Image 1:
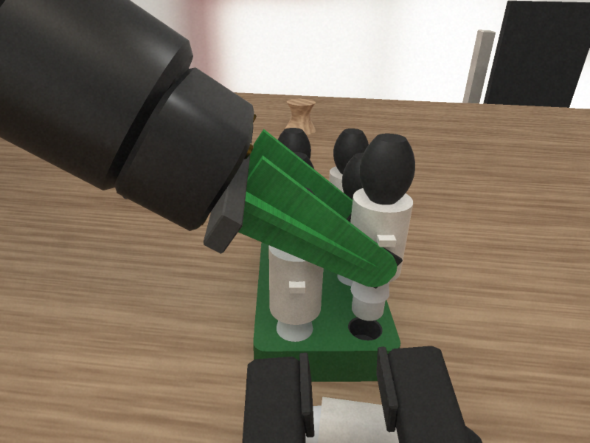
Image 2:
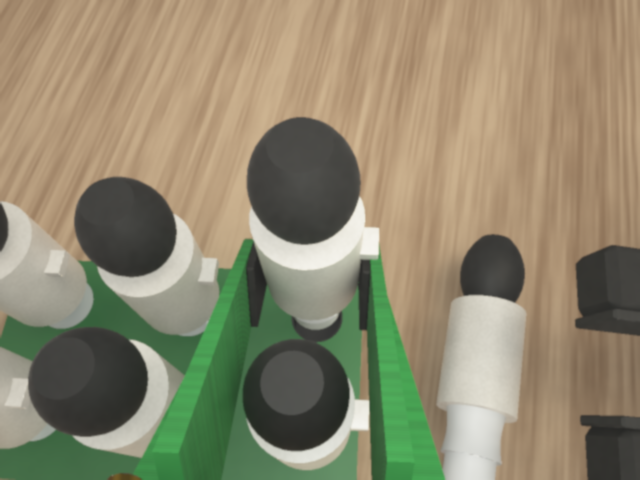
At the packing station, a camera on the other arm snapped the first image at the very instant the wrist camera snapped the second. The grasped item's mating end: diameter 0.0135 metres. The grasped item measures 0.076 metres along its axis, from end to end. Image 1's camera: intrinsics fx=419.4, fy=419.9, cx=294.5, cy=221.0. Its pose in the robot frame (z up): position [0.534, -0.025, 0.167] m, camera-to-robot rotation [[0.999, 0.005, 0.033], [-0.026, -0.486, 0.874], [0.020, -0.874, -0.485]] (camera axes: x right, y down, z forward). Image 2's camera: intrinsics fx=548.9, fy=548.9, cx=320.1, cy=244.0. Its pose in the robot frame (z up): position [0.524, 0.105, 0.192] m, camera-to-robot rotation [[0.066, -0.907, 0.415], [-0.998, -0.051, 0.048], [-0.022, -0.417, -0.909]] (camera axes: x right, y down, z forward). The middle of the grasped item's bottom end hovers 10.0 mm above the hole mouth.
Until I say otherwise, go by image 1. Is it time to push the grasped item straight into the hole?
Yes. It's lined up and straight, so guide it straight in.
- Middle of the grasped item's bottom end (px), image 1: [367, 310]
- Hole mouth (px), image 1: [365, 328]
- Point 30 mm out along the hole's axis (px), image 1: [372, 272]
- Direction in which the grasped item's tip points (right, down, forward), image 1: [-0.02, 0.88, 0.48]
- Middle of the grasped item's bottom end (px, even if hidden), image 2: [315, 306]
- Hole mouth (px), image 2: [316, 317]
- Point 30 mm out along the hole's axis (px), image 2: [313, 280]
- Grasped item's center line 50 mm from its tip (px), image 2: [307, 223]
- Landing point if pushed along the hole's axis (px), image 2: [316, 317]
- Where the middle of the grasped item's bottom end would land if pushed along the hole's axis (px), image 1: [364, 328]
